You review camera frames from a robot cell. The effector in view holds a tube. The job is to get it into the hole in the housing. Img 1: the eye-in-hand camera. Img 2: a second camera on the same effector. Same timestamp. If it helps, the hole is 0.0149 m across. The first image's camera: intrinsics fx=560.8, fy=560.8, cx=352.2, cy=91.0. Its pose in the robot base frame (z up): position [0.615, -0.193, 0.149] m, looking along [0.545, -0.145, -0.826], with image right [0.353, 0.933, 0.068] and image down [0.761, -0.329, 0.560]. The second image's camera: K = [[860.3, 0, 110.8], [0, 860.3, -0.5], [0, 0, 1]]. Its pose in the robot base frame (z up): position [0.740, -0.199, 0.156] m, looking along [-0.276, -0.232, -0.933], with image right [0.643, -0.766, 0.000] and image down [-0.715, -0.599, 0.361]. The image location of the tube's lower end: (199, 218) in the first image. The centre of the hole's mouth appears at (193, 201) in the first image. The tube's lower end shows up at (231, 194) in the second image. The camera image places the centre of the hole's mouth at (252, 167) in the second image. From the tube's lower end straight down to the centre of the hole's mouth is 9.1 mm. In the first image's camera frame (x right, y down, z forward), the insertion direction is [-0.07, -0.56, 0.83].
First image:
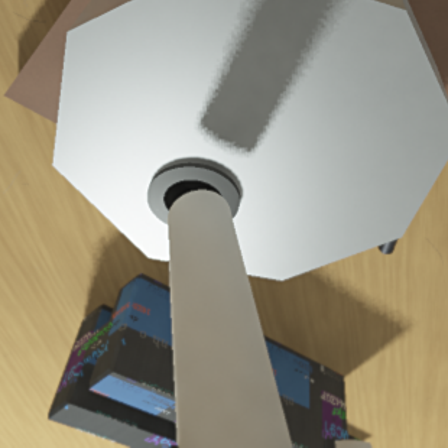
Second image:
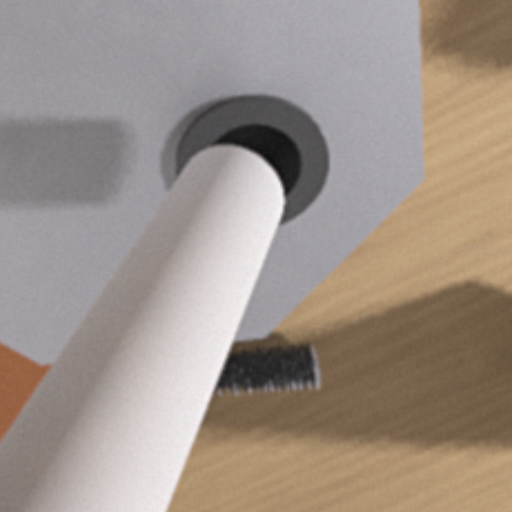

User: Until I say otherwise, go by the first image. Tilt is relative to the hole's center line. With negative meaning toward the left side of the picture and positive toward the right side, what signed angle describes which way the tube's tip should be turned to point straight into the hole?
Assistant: +10°
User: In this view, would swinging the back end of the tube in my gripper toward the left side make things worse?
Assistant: No
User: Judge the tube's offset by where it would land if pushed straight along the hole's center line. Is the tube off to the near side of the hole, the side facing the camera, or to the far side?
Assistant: near
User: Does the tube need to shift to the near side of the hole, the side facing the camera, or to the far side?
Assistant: far
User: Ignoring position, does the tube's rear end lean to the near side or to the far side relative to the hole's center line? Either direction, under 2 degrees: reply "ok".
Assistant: near side
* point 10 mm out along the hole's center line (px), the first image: (186, 231)
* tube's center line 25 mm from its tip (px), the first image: (209, 280)
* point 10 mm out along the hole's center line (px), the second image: (263, 206)
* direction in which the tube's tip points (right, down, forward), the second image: [0.36, -0.25, 0.90]
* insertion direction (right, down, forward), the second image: [0.00, -0.36, 0.93]
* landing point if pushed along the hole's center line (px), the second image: (223, 159)
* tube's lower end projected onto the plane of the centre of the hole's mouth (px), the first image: (205, 191)
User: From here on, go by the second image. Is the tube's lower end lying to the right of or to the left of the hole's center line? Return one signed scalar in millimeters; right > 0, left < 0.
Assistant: -4.0
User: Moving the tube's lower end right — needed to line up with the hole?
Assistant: yes
